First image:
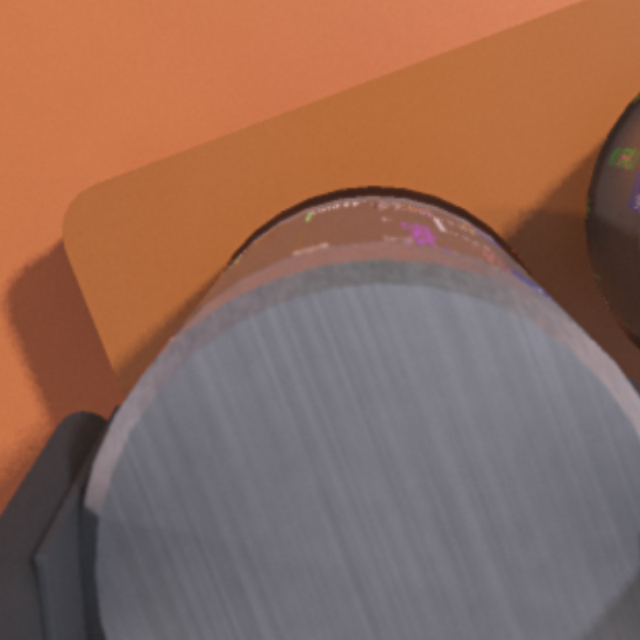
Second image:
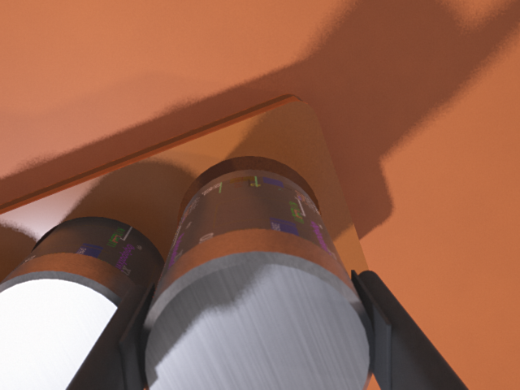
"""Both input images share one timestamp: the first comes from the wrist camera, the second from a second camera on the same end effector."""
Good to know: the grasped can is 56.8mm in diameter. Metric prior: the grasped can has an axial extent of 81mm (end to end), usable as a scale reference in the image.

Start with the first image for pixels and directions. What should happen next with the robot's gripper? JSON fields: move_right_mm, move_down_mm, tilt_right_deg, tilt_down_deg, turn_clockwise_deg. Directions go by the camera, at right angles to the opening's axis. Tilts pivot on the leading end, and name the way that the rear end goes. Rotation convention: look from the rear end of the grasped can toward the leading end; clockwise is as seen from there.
{"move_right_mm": 0.2, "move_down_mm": 0.9, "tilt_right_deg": 0, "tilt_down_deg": 0, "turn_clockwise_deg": 0}
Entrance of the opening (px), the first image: (375, 366)
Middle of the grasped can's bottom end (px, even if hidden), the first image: (374, 374)
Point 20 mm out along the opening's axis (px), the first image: (375, 394)
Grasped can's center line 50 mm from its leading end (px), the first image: (379, 469)
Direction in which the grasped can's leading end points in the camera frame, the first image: [-0.02, -0.07, 1.00]
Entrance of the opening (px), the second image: (249, 226)
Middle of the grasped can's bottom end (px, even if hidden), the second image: (251, 238)
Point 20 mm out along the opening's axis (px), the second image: (251, 245)
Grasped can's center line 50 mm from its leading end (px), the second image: (254, 301)
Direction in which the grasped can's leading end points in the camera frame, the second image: [-0.03, -0.29, 0.96]
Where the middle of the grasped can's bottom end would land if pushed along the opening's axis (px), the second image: (250, 228)
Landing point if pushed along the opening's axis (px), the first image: (373, 360)

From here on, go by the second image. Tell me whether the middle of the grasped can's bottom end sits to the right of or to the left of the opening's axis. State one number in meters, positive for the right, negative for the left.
+0.0002
